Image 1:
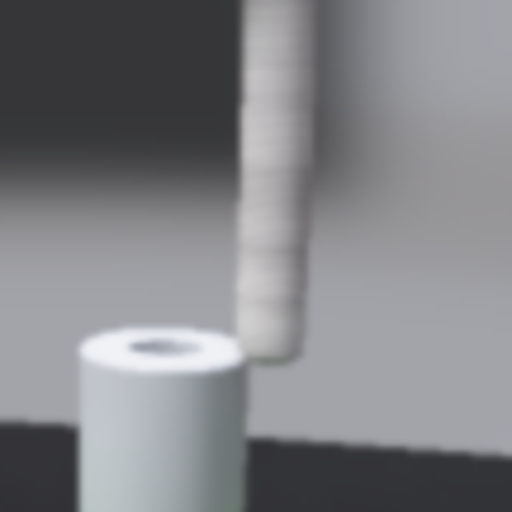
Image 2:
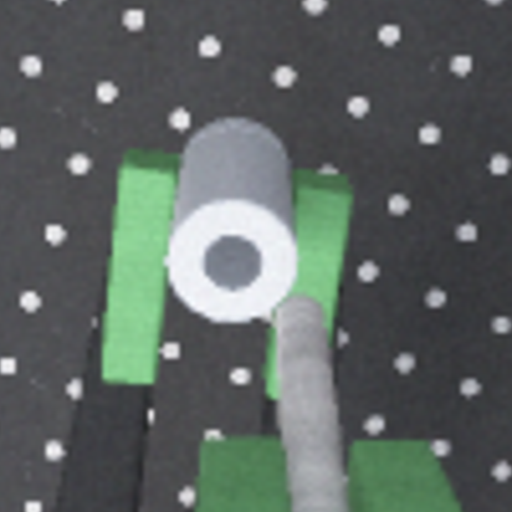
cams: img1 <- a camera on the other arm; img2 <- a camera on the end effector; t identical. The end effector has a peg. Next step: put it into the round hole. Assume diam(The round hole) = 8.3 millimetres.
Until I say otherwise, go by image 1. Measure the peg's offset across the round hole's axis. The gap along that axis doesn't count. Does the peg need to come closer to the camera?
No.

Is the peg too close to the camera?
Yes.

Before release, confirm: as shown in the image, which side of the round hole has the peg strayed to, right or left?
Right

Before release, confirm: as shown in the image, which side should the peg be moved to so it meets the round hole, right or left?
Left

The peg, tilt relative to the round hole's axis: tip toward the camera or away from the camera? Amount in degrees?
0°
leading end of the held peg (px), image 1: (269, 361)
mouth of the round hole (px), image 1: (165, 347)
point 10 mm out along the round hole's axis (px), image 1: (167, 254)
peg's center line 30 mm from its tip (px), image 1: (279, 65)
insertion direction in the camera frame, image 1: [0.00, 0.94, 0.34]
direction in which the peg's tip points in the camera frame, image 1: [0.00, 0.94, 0.34]
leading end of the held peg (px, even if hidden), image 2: (299, 314)
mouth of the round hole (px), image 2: (232, 263)
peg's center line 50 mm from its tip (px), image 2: (317, 509)
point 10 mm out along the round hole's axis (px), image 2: (232, 291)
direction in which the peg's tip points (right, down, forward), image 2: [-0.01, -0.49, 0.87]
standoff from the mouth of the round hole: 0.2 mm
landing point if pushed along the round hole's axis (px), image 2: (299, 313)
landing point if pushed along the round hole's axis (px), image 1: (269, 362)

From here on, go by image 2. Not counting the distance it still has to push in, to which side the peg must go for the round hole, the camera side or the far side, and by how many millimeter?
To the camera side, 8.0 mm.

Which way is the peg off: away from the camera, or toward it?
away

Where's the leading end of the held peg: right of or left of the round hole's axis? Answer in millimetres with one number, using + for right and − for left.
8.9

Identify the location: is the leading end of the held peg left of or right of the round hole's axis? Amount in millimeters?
right, 8.9 mm
